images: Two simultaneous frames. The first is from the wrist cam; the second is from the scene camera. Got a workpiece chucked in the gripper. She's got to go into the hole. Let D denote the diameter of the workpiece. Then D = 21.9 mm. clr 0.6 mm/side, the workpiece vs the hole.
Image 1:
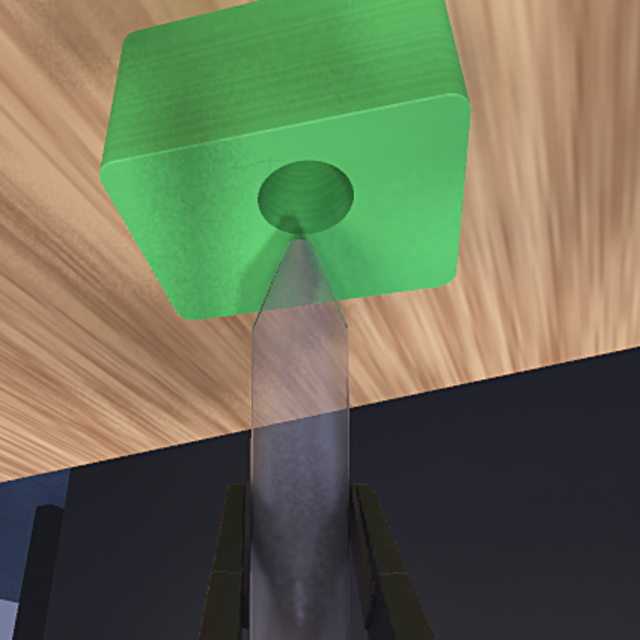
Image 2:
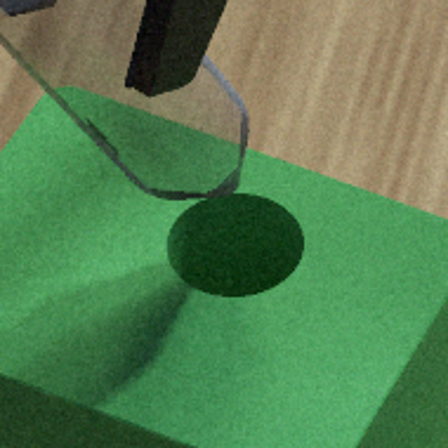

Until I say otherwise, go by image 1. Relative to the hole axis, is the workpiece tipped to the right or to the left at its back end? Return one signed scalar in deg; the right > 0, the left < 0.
-2
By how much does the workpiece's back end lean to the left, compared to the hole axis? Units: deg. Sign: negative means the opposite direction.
2
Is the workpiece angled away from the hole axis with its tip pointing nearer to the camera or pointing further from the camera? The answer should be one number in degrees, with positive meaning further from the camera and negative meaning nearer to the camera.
-25
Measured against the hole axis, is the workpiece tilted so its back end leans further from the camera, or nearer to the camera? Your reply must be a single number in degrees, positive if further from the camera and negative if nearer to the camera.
25
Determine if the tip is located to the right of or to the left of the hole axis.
left
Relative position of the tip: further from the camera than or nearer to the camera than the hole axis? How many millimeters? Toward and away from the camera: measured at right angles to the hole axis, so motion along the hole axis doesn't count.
nearer, 0.5 mm
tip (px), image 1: (300, 243)
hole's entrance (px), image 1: (305, 199)
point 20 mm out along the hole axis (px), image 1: (308, 264)
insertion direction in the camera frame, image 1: [0.01, -0.88, 0.47]
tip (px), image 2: (224, 181)
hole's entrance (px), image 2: (235, 244)
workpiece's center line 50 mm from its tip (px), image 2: (114, 57)
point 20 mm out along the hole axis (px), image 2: (228, 163)
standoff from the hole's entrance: 14.1 mm
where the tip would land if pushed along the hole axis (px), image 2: (228, 238)
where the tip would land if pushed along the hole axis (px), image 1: (298, 198)
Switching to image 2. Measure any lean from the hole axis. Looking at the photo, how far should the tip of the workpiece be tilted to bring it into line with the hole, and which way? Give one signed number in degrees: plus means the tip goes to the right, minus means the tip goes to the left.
-17°
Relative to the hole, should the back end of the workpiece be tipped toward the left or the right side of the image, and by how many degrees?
Toward the right side, 17 degrees
